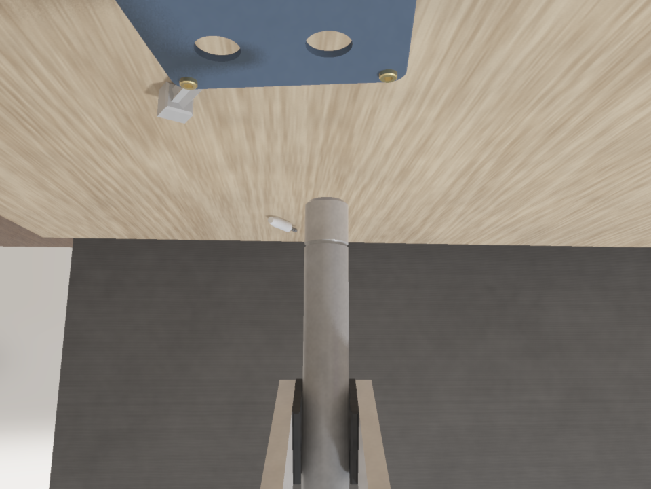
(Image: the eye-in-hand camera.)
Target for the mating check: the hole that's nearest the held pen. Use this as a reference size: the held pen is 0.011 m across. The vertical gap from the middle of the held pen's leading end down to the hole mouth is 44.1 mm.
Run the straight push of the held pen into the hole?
Yes. It's lined up and straight, so push it straight in.
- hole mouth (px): (328, 44)
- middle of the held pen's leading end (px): (326, 202)
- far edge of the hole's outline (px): (328, 57)
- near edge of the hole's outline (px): (328, 30)
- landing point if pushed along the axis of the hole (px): (326, 45)
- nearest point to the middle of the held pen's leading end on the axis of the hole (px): (329, 201)
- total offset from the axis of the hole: 0.8 mm
